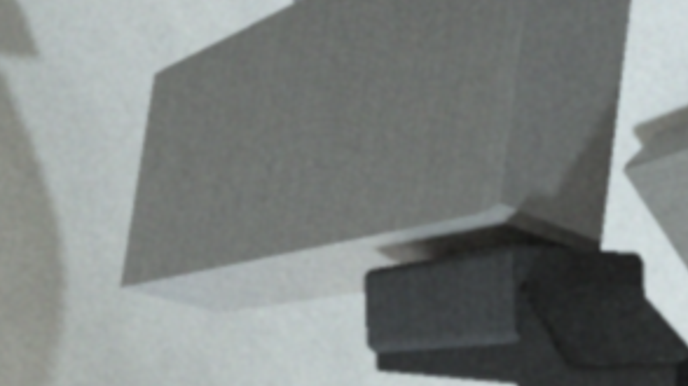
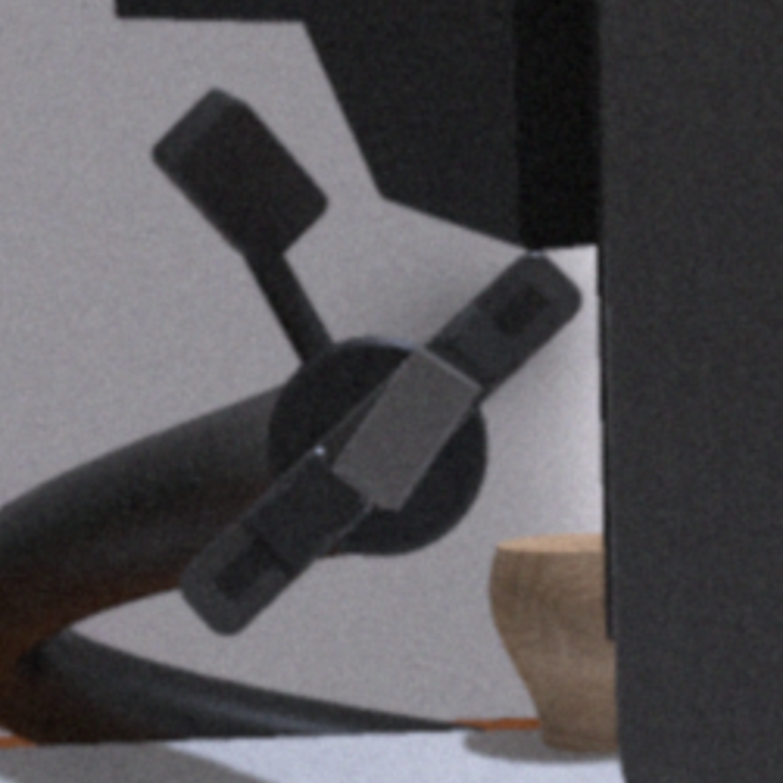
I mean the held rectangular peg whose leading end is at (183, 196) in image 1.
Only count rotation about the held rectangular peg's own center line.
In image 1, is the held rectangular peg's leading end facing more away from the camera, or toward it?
away
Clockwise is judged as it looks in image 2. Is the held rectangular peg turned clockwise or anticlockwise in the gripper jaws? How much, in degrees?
anticlockwise, 12°
